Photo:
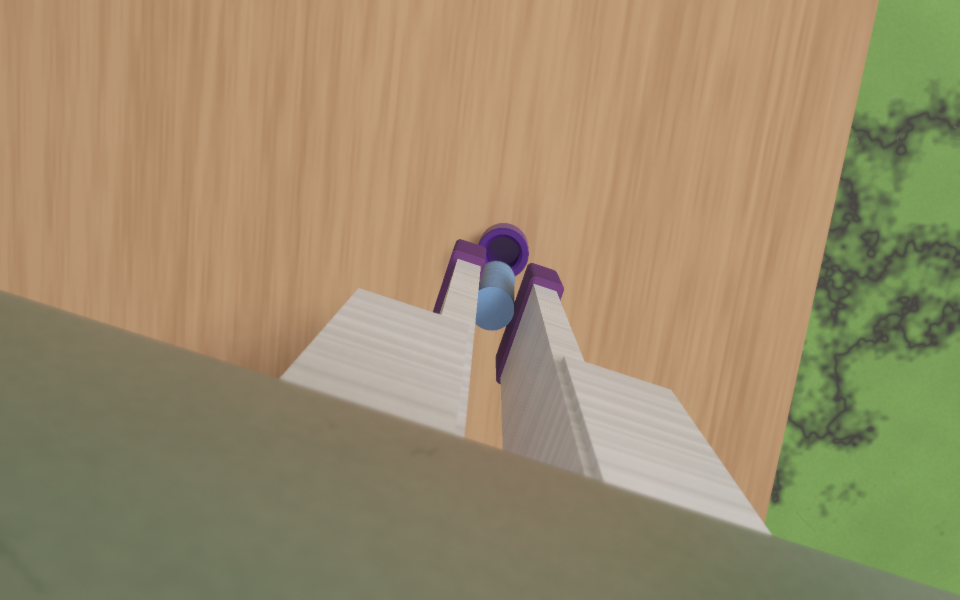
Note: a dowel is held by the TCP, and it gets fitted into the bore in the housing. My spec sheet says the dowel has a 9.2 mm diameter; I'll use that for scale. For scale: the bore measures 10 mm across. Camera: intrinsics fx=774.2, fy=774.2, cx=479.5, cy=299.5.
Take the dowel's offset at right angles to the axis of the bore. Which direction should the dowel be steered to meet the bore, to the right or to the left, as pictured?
It should be steered to the right.
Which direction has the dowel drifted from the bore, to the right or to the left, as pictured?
It has drifted to the left.
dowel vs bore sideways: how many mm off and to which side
1 mm, left
